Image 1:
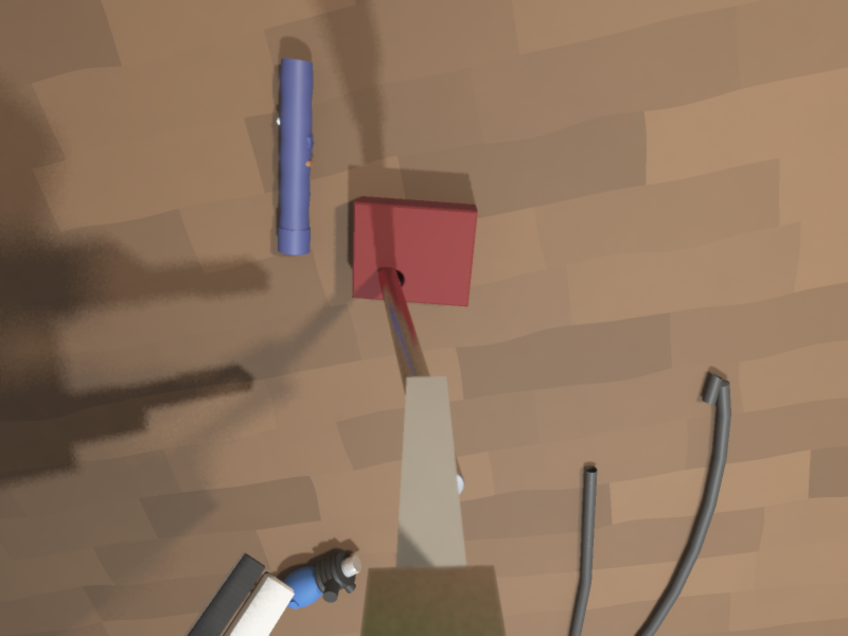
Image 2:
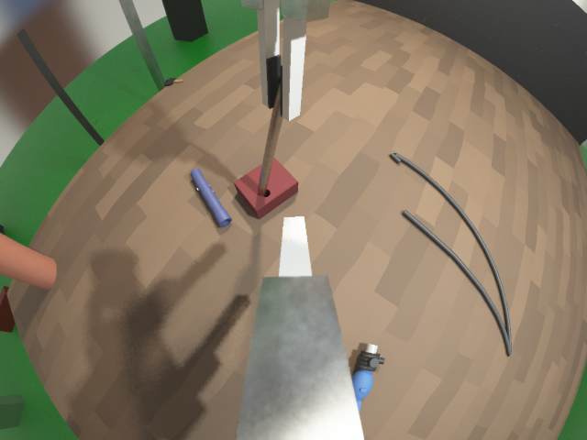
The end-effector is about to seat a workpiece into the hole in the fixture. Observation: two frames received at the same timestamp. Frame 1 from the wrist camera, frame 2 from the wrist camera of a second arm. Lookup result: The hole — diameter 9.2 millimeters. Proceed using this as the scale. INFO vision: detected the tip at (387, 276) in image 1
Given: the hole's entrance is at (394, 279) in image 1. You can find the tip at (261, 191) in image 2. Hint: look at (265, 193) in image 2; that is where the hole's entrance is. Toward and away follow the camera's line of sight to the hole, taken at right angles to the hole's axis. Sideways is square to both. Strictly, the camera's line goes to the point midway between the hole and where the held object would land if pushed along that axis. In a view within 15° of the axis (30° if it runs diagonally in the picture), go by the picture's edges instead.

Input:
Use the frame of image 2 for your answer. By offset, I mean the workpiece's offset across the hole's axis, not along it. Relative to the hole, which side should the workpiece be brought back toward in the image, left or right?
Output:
Right
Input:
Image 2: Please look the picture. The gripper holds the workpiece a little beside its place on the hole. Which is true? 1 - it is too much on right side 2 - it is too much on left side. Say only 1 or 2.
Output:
2
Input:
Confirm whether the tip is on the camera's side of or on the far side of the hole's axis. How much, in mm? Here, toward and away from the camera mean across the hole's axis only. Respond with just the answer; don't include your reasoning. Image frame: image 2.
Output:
far side, 1 mm
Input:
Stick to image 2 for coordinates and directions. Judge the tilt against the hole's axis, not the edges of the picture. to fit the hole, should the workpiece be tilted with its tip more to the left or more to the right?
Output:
right
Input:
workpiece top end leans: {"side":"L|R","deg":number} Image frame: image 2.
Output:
{"side":"R","deg":13}
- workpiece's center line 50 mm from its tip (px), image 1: (401, 324)
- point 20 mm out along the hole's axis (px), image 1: (389, 292)
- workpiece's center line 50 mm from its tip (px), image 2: (268, 159)
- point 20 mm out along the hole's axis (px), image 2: (263, 183)
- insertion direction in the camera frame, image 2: [0.00, 0.39, 0.92]
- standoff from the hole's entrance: 4 mm
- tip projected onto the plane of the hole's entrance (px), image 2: (262, 192)
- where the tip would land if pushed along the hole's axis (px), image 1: (388, 273)
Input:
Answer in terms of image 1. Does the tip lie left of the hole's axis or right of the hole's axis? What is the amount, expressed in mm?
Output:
left, 3 mm
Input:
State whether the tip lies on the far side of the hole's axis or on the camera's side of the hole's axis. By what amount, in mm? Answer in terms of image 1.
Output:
camera's side, 2 mm
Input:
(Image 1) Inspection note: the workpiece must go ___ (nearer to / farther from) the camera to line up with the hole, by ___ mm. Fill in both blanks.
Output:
Farther from, 2 mm
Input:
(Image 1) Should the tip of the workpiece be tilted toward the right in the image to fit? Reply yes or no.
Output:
yes
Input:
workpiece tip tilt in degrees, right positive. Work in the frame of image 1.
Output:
-13
